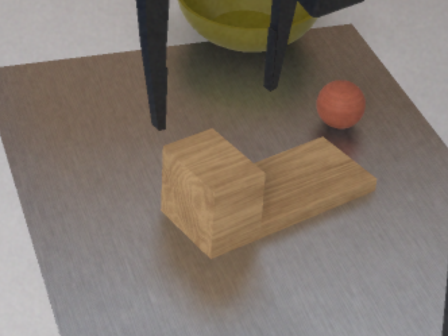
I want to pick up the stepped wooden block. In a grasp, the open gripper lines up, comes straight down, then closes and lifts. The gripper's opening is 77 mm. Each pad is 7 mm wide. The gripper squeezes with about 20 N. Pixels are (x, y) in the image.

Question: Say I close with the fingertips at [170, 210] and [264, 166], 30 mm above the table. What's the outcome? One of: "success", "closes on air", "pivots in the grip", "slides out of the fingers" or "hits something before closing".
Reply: success
